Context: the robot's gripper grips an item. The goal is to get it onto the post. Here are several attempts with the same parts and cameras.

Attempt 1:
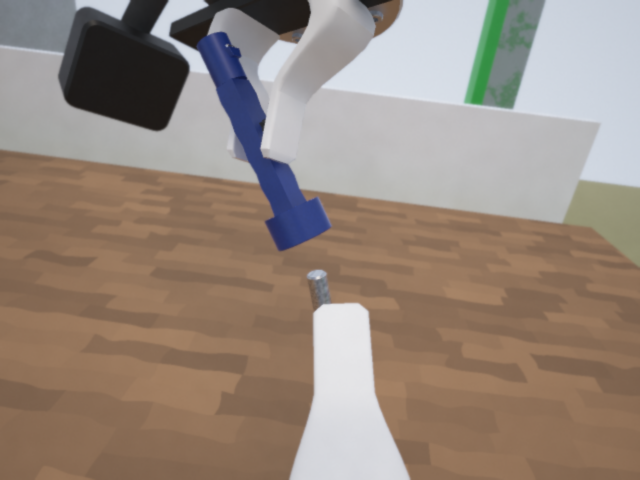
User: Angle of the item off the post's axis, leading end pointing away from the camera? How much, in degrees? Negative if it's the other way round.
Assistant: -15

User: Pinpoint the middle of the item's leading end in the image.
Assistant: (305,238)

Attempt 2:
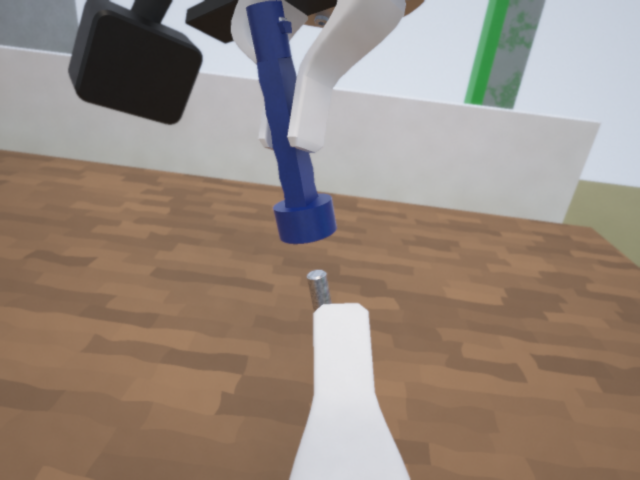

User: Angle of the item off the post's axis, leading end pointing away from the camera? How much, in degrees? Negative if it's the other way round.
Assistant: 0

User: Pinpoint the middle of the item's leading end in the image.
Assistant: (308,233)

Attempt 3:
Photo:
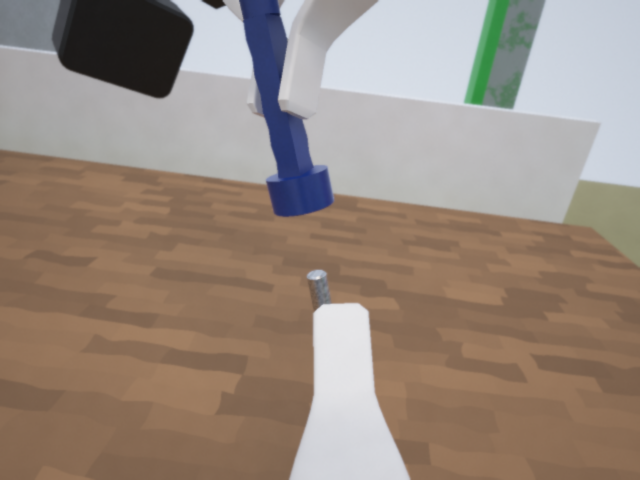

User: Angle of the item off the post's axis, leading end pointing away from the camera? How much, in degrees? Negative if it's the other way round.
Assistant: -2

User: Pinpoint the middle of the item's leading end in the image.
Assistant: (304,206)

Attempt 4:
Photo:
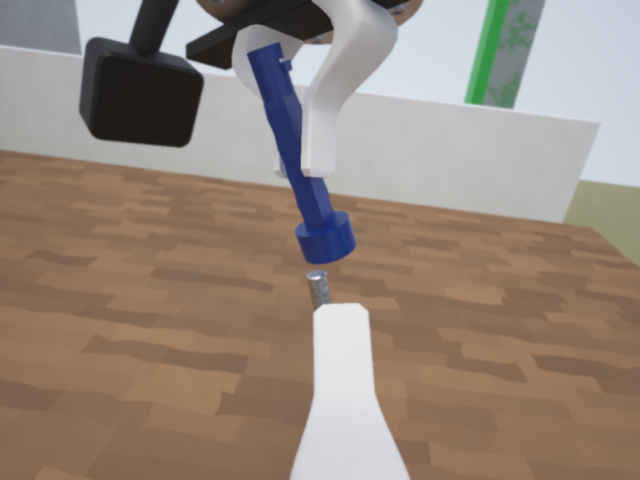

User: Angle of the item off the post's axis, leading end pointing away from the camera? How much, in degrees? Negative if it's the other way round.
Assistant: 3

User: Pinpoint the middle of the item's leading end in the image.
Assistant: (330,250)

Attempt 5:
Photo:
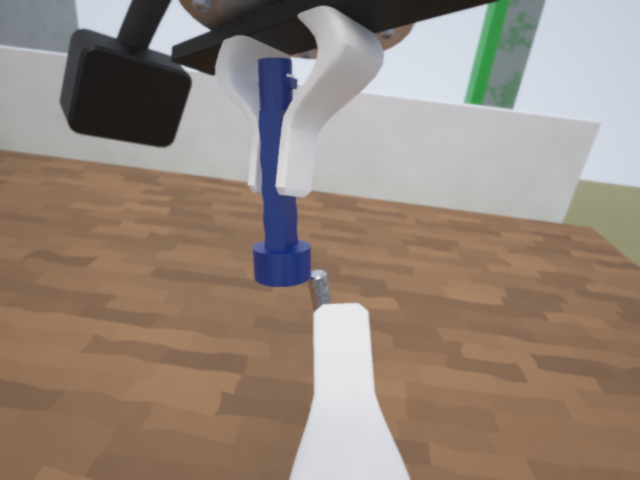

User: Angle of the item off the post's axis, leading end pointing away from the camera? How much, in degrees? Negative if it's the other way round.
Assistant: -4

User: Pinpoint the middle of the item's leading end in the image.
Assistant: (282,277)

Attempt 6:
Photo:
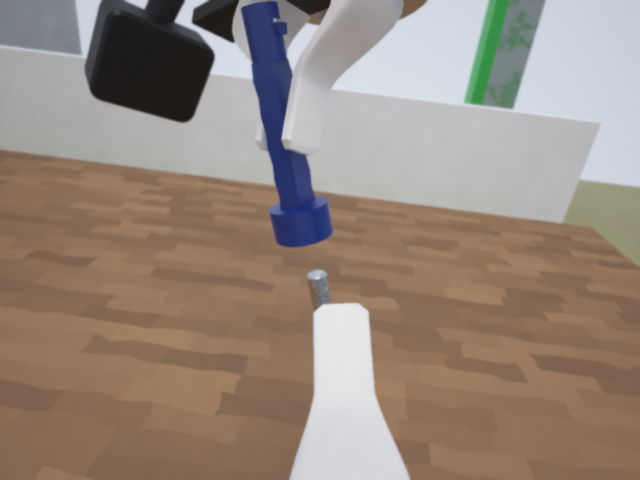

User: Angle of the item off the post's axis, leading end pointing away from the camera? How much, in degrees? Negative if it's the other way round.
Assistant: 0

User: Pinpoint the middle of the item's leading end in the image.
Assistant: (304,236)

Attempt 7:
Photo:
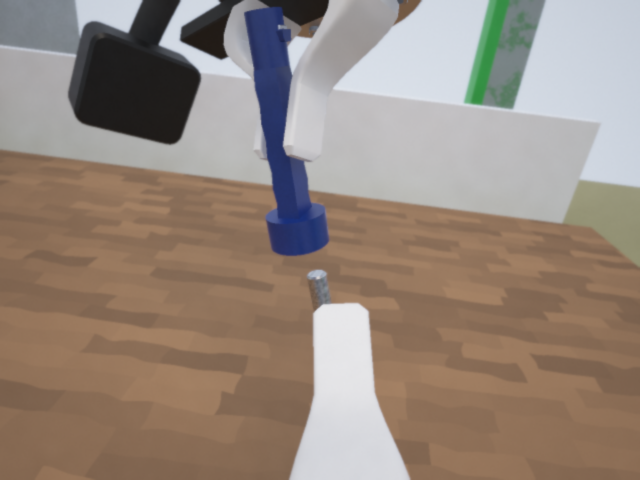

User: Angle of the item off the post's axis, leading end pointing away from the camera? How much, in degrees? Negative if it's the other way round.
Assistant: 3

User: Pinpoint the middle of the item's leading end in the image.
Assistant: (300,243)

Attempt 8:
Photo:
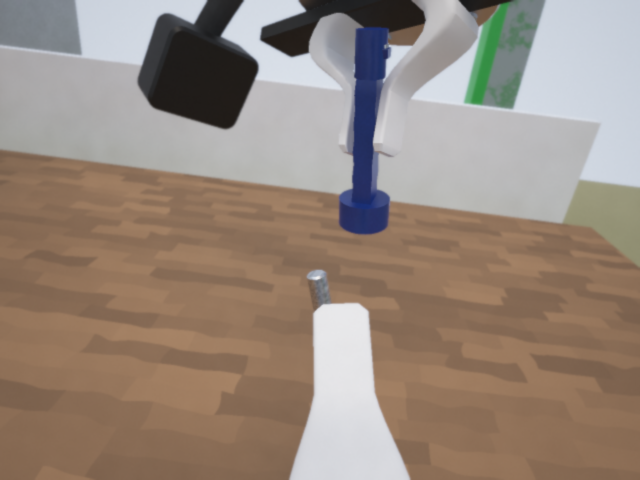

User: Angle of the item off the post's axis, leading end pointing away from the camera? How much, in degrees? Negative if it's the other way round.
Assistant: 10

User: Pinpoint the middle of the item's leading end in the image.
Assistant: (363,223)
